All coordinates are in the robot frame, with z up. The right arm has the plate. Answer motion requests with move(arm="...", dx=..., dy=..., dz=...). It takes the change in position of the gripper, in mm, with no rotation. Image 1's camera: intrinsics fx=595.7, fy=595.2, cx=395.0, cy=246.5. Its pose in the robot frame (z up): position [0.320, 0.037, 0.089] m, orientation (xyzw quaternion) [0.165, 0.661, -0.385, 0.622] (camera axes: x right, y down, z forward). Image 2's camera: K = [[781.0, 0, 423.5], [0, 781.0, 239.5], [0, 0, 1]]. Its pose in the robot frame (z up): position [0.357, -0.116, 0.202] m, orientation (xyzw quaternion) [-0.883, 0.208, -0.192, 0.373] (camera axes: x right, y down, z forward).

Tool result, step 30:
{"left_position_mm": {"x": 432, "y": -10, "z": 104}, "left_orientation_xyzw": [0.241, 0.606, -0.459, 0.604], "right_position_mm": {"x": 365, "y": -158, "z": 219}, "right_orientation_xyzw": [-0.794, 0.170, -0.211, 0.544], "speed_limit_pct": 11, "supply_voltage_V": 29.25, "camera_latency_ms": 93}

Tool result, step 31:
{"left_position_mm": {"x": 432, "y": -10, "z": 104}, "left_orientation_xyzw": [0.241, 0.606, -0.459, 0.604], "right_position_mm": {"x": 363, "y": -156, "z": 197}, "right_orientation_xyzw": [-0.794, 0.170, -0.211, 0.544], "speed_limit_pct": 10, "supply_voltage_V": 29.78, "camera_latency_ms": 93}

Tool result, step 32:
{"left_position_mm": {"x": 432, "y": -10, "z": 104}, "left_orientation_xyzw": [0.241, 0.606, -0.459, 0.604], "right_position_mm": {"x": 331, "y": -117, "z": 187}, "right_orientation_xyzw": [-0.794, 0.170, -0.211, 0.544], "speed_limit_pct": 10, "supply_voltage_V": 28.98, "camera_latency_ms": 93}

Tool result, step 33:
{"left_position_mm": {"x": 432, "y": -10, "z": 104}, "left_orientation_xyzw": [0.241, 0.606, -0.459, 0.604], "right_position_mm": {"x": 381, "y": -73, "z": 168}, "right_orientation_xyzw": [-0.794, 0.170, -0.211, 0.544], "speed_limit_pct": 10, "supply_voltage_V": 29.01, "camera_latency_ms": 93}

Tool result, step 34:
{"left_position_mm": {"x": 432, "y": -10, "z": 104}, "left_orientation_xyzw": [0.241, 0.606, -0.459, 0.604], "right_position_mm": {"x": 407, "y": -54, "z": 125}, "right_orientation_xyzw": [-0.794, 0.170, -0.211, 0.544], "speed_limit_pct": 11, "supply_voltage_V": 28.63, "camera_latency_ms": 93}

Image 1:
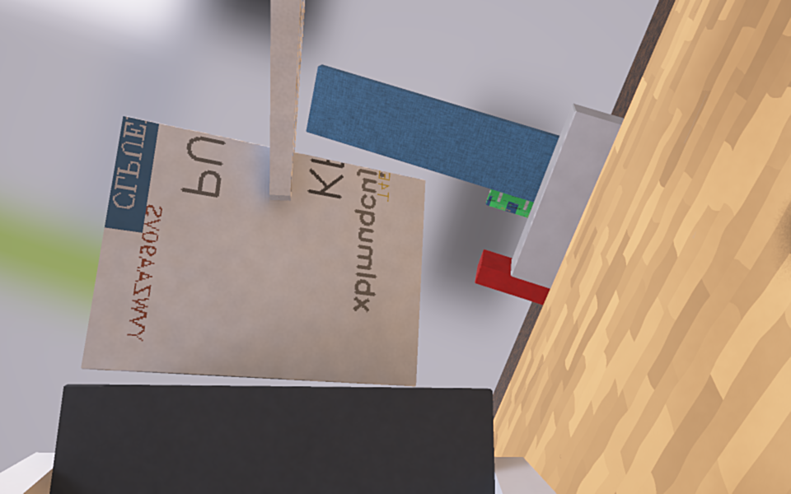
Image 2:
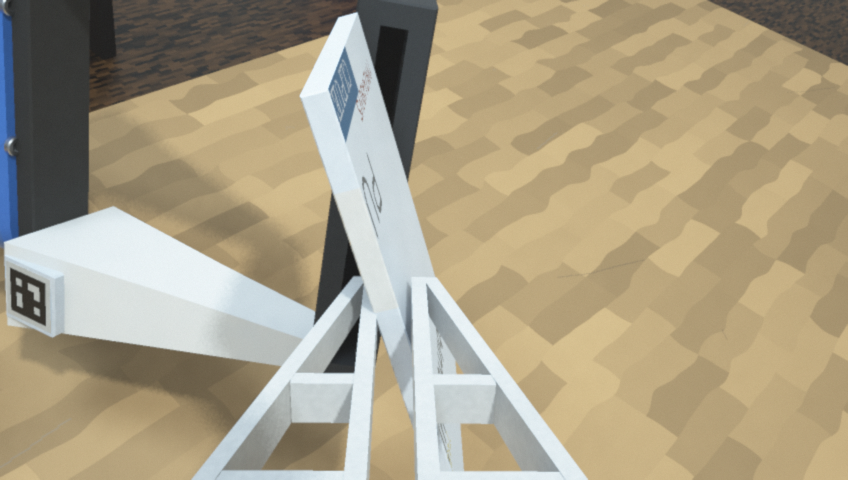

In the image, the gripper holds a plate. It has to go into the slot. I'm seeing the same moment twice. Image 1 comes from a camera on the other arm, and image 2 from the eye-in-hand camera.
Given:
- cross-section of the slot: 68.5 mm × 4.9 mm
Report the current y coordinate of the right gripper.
-54
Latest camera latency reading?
93 ms
